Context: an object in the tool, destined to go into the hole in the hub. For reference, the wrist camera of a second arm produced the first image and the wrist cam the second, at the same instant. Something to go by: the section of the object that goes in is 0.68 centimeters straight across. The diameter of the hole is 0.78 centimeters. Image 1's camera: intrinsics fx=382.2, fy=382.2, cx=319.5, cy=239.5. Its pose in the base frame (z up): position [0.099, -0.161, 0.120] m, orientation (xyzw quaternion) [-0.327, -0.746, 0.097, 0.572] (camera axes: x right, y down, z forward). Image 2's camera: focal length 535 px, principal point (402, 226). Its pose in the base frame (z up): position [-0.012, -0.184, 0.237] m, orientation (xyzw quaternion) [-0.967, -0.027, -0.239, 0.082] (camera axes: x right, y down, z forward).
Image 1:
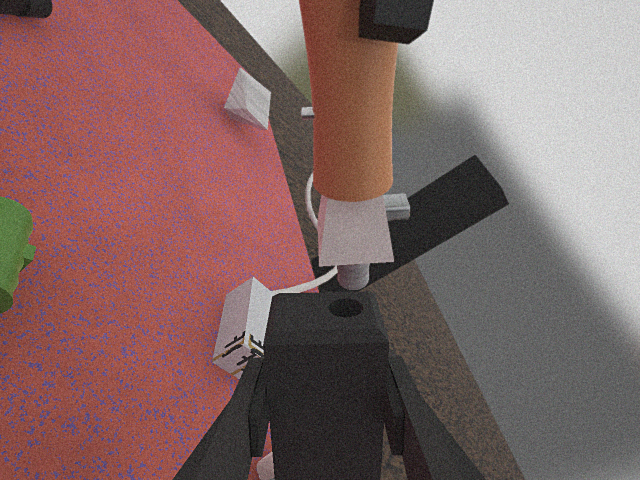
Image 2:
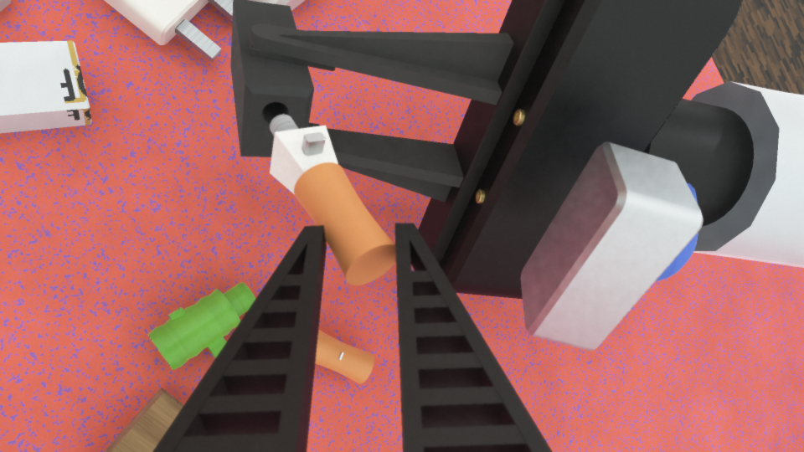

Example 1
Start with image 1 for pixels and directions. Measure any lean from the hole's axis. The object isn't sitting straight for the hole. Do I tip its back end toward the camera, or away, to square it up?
Away

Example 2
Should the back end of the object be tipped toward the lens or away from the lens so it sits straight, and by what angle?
Away from the lens, 17°

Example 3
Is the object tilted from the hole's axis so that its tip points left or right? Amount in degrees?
1° right
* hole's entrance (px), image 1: (345, 307)
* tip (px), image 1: (353, 279)
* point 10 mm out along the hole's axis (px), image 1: (345, 267)
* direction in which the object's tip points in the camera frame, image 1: [0.06, 0.78, 0.63]
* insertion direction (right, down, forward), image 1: [0.02, 0.93, 0.38]
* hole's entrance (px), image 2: (275, 113)
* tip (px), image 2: (280, 123)
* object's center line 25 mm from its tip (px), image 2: (319, 182)
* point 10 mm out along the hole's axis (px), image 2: (279, 134)
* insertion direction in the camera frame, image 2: [-0.27, -0.71, 0.65]
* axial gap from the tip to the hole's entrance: 7 mm
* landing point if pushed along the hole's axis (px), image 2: (277, 109)
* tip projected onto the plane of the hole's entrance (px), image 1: (352, 308)

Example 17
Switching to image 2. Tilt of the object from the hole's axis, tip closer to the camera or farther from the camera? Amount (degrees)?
7° closer

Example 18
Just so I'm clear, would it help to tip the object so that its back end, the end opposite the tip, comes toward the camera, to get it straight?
Yes
